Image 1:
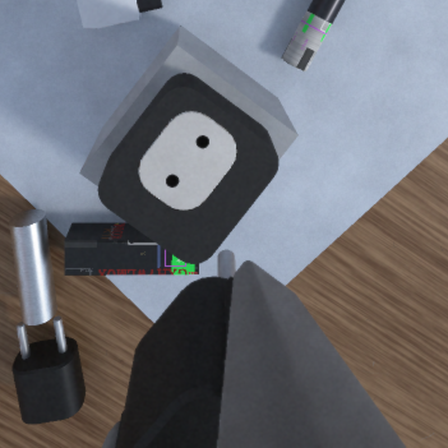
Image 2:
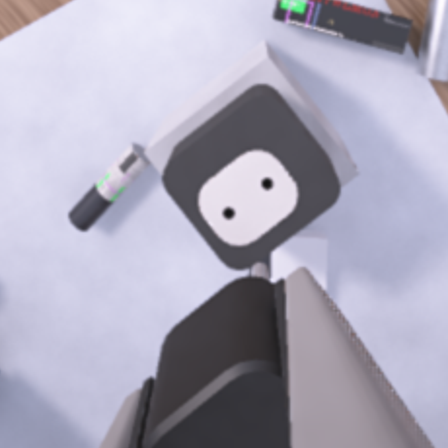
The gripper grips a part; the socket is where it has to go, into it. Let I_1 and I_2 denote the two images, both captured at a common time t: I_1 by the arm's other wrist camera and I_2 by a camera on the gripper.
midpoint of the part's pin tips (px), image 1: (203, 283)
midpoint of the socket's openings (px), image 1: (187, 161)
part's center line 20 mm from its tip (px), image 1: (201, 346)
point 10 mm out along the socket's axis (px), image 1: (187, 172)
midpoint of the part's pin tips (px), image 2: (230, 293)
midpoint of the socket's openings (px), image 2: (248, 198)
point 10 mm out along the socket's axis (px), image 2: (247, 210)
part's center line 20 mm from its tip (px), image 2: (231, 345)
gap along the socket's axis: 67.4 mm
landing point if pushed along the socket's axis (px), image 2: (238, 186)
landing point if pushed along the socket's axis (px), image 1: (200, 170)

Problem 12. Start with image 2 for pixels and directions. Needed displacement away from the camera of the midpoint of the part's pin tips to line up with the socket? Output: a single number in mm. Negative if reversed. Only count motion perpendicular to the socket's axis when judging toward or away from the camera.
4.6

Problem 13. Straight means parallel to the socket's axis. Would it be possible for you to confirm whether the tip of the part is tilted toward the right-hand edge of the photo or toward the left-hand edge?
It is tilted toward the left-hand edge.

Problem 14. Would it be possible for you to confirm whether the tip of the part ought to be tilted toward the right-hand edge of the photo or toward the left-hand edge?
It ought to be tilted toward the right-hand edge.

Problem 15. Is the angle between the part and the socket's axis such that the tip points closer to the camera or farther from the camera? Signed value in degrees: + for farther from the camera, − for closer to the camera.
2

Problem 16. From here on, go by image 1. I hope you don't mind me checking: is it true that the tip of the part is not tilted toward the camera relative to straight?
No

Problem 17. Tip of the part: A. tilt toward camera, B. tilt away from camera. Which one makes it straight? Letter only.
B
